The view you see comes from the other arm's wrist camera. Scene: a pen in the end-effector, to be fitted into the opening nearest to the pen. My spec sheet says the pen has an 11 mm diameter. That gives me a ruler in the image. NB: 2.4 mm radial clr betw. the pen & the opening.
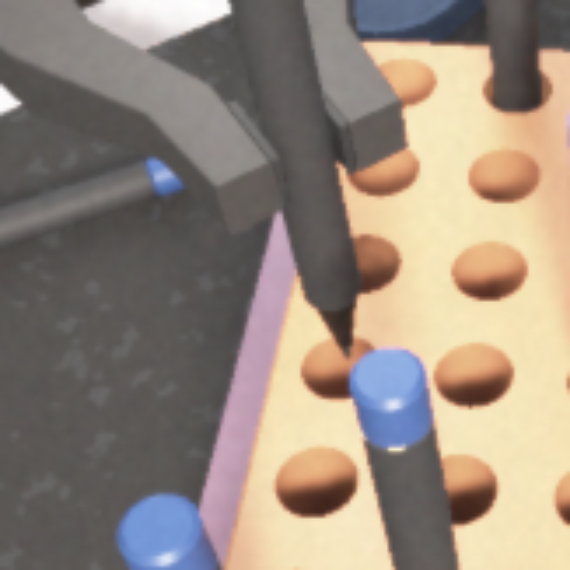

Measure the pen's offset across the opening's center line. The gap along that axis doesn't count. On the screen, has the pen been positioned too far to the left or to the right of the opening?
It has been positioned too far to the right.
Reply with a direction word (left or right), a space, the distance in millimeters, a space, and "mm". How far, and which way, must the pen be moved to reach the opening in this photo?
left 1.8 mm
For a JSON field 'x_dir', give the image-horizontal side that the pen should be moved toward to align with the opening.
left
